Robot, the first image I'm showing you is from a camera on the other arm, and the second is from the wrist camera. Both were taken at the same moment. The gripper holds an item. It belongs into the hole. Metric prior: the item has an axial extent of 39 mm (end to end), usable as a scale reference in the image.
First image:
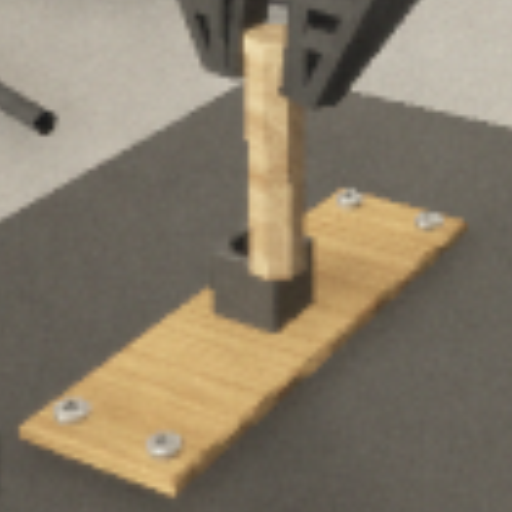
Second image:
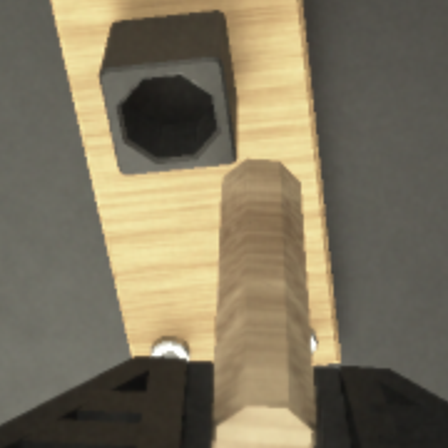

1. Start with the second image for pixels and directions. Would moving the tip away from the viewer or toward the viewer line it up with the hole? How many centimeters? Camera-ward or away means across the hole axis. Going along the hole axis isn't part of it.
0.7 cm toward
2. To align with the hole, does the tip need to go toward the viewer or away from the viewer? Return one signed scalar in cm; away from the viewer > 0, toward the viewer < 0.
-0.7
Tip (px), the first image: (278, 267)
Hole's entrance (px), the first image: (262, 242)
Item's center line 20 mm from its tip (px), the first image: (276, 154)
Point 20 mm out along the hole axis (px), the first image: (260, 133)
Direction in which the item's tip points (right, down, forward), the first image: [-0.03, 0.88, 0.48]
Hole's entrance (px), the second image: (169, 119)
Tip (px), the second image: (260, 191)
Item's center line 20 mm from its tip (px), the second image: (261, 300)
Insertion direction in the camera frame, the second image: [-0.03, -0.53, 0.85]
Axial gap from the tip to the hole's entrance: 0.2 cm
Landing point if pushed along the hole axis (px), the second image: (260, 181)
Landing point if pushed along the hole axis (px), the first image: (278, 278)
